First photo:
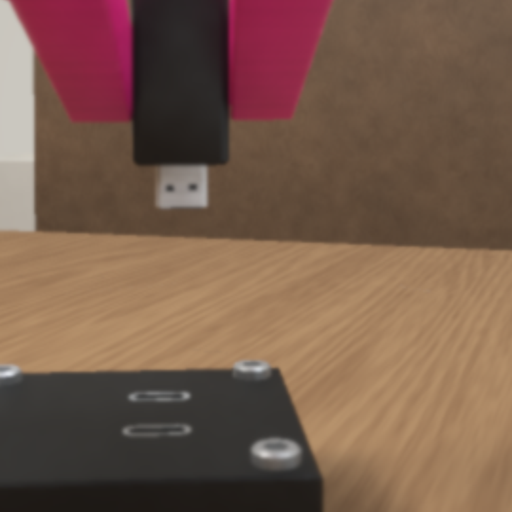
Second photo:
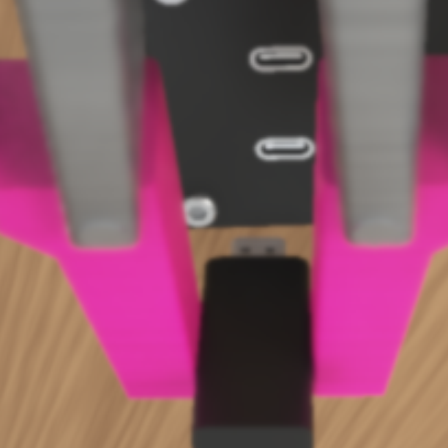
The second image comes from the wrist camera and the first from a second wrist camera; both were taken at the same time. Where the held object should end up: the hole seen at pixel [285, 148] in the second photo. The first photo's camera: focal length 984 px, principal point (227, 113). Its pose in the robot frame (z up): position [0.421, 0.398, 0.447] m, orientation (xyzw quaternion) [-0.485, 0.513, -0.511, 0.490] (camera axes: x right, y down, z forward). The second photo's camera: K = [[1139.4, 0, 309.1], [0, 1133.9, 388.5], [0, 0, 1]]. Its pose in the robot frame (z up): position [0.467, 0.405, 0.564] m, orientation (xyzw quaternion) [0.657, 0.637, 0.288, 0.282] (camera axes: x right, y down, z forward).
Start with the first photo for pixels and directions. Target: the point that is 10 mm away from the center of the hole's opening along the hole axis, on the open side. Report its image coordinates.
(158, 335)
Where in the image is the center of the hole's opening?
(159, 396)
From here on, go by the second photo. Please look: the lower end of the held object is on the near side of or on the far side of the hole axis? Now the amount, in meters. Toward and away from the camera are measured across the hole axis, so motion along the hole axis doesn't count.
Near side, 0.005 m
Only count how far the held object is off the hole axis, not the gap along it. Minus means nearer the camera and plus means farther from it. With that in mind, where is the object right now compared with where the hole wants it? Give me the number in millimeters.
-5 mm
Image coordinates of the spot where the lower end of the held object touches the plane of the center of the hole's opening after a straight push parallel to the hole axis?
(260, 121)
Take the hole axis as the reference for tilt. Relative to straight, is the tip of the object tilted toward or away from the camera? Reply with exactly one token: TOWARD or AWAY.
AWAY
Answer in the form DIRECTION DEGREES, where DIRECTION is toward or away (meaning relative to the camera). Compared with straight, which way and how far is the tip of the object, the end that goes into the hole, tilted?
away 3
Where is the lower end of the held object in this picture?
(258, 243)
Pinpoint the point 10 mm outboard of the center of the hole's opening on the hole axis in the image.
(285, 184)
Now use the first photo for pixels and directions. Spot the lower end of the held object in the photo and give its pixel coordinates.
(181, 207)
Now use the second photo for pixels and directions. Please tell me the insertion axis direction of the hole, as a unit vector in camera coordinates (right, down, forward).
[-0.02, -0.74, 0.67]
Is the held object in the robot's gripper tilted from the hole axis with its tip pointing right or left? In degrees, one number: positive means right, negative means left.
0
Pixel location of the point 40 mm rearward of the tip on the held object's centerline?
(252, 436)
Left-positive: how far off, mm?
4 mm
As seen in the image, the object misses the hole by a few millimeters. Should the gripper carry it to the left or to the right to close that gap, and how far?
To the right, 4 mm
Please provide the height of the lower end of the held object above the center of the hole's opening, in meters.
0.032 m
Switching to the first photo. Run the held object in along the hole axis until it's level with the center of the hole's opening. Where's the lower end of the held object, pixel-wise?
(183, 405)
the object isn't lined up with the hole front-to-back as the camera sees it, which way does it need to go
back, away from the camera
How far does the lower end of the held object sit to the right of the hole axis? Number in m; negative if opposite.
0.004
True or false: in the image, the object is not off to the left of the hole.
True
